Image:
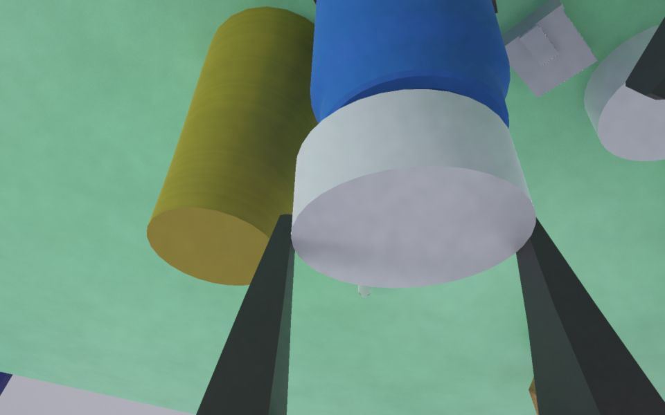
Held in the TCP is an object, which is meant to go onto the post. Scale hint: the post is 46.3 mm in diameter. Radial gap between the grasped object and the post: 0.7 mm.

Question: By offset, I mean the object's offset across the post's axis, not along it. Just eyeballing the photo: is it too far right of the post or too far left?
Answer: It's too far left.
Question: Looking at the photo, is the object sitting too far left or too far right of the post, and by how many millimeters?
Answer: Too far left, 3.0 mm
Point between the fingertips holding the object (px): [404, 220]
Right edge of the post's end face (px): [504, 134]
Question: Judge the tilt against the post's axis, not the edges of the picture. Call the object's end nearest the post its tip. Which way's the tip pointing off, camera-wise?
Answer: Away from the camera.
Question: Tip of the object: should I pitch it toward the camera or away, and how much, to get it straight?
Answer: Toward, 2.8°
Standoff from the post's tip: 8.1 mm
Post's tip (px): [411, 145]
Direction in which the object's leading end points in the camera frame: [0.01, -0.83, 0.56]
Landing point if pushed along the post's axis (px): [398, 145]
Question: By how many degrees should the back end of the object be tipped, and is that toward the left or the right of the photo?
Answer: 1.6°, toward the left.
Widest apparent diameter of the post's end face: 183 px
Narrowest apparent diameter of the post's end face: 115 px
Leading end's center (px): [400, 171]
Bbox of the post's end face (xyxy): [323, 75, 505, 193]
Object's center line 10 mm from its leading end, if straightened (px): [403, 207]
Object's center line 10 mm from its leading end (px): [404, 205]
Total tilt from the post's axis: 3.2°
